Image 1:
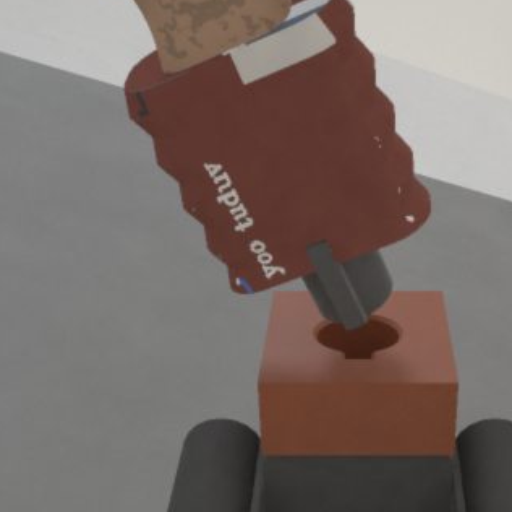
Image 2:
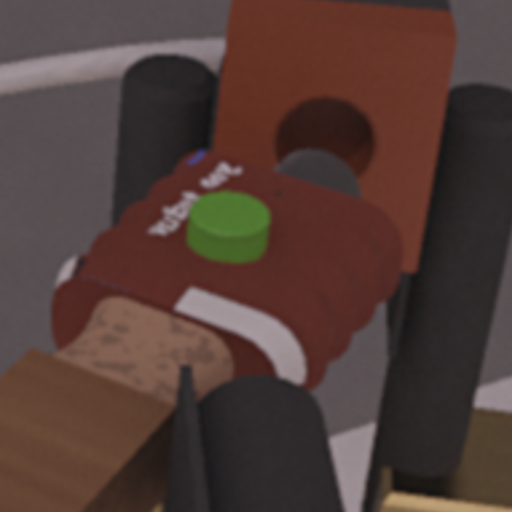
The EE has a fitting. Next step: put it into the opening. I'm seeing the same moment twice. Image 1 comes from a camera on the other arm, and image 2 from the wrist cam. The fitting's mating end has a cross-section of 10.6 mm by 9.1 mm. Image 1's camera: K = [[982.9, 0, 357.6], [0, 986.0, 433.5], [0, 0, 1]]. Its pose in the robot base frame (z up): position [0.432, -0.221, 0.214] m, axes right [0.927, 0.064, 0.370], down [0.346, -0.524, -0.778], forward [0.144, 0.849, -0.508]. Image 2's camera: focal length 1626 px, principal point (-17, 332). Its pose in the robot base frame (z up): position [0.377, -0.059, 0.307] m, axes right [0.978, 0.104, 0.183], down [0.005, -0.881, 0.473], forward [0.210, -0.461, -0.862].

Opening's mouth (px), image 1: (358, 332)
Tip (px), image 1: (357, 298)
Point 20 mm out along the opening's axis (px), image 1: (358, 165)
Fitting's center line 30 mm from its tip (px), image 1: (237, 55)
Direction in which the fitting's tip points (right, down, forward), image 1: [0.38, 0.69, 0.62]
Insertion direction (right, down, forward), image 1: [0.00, 0.85, 0.53]
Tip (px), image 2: (319, 189)
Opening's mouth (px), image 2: (324, 147)
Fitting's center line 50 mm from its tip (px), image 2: (49, 473)
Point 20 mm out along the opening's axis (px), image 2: (322, 223)
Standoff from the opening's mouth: 5 mm
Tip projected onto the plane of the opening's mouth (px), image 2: (320, 170)
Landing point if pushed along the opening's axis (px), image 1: (357, 341)

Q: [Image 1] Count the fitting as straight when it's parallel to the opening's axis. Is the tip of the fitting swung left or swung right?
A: It's swung right.

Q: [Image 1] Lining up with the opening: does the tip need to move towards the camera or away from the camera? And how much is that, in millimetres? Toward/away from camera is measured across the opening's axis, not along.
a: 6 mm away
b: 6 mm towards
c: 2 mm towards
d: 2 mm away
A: d

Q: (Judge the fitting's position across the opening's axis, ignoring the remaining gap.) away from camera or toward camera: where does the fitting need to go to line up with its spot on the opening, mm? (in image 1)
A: away from camera, 2 mm

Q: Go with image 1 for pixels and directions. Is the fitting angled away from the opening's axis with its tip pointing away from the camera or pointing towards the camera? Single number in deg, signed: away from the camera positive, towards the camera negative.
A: 10

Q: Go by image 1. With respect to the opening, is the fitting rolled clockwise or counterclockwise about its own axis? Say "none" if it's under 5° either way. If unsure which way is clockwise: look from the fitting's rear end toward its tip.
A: none
